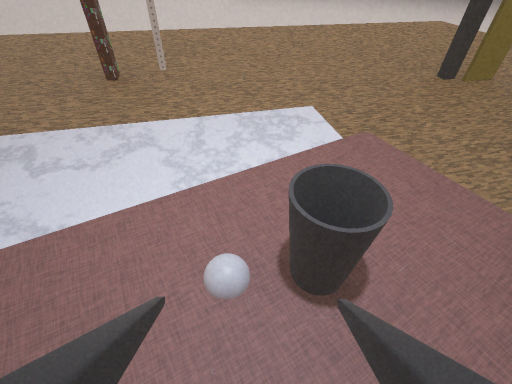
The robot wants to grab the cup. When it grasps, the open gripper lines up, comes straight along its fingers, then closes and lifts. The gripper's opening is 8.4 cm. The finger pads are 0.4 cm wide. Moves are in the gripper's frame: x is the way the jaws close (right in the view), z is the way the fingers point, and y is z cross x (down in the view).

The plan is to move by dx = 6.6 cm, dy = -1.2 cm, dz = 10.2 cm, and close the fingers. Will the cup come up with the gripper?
Yes

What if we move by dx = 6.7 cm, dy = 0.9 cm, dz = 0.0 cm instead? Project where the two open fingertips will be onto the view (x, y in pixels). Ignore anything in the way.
(301, 319) and (472, 321)

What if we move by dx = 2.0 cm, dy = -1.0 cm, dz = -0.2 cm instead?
(205, 281) and (379, 284)

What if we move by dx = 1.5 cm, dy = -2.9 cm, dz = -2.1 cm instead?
(184, 253) and (391, 256)

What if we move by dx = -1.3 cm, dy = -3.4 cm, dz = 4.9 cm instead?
(170, 217) and (296, 219)

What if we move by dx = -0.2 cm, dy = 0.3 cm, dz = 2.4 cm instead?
(174, 286) and (321, 289)

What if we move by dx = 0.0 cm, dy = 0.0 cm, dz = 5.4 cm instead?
(190, 267) and (313, 269)

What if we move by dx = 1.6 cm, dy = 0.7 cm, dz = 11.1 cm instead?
(223, 255) and (317, 257)

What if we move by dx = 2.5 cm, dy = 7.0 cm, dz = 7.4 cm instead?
(228, 350) and (337, 352)
